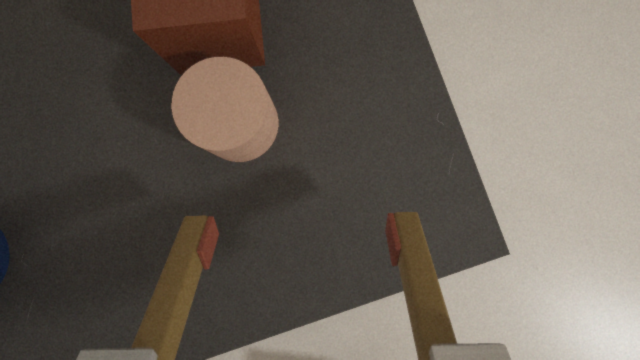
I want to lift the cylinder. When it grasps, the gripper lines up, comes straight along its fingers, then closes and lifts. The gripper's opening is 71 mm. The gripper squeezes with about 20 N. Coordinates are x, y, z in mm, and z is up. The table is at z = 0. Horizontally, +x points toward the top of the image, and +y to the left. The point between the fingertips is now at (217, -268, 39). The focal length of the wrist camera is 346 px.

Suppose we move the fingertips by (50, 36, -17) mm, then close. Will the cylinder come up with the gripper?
Yes

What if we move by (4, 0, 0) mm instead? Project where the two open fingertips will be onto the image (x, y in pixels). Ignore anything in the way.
(216, 214) and (386, 211)

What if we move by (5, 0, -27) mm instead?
(233, 212) and (376, 209)

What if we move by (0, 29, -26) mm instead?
(173, 222) and (317, 219)

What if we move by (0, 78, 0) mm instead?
(32, 224) and (199, 221)
